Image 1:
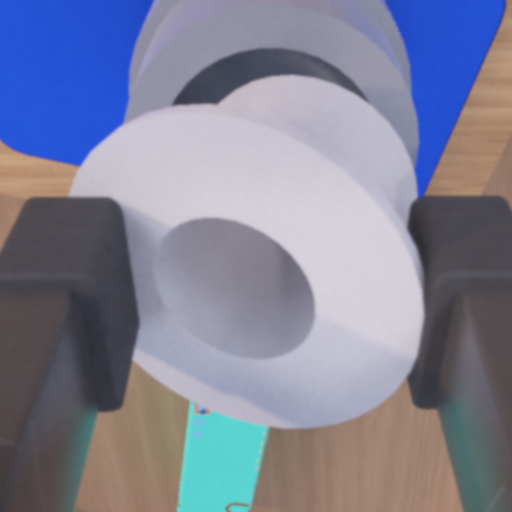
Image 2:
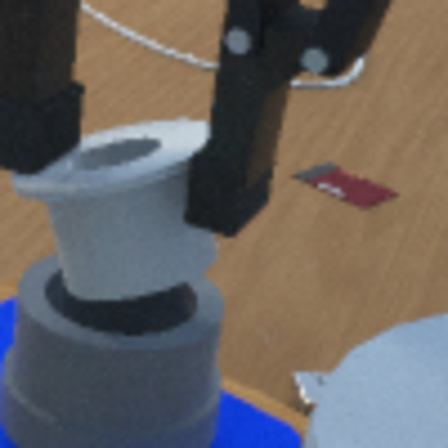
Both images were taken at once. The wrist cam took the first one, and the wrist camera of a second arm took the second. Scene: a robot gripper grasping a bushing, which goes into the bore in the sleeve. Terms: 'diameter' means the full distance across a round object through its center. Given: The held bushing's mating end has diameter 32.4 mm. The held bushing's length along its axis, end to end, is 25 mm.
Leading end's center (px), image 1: (302, 187)
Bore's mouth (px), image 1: (271, 155)
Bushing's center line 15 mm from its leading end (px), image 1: (264, 244)
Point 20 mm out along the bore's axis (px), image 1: (272, 230)
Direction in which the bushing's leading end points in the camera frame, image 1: [0.34, -0.58, 0.74]
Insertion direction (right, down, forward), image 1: [-0.02, -0.62, 0.79]
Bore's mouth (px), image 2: (121, 295)
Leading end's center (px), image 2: (142, 268)
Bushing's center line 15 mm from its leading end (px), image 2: (126, 201)
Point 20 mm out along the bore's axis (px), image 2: (130, 210)
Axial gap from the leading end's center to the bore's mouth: 8 mm
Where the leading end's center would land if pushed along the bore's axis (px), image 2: (138, 302)
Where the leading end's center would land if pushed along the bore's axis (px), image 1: (300, 159)
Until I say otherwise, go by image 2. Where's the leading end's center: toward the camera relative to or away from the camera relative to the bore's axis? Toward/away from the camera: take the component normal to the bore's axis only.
Toward
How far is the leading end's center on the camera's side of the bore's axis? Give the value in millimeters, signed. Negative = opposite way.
2
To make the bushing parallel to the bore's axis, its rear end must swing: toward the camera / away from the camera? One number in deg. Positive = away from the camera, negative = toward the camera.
-9
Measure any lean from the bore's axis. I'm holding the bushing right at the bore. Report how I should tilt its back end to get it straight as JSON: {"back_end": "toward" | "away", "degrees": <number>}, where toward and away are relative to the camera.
{"back_end": "toward", "degrees": 9}
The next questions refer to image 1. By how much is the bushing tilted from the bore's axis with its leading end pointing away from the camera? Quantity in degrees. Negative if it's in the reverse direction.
1
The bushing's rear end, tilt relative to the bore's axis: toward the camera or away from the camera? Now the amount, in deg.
Toward, 1°
